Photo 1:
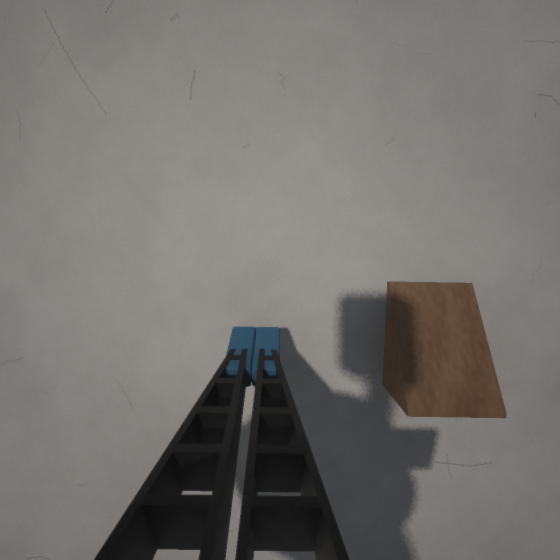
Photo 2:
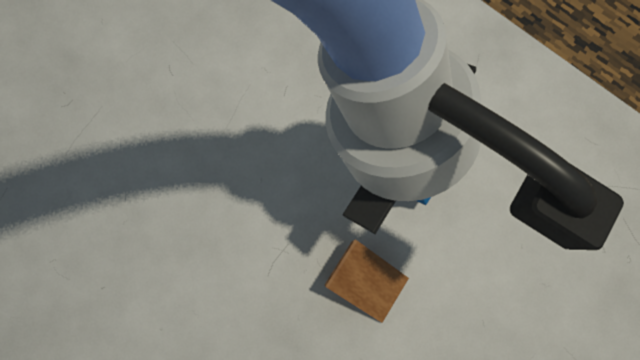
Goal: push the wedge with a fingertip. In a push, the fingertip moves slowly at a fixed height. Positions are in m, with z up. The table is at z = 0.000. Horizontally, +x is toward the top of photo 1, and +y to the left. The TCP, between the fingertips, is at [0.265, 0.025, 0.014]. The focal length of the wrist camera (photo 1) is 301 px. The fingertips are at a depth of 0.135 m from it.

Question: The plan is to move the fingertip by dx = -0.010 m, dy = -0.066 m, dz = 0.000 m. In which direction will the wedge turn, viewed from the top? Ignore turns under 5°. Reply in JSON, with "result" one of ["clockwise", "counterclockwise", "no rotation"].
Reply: {"result": "no rotation"}

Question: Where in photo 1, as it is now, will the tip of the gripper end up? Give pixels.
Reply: [403, 355]
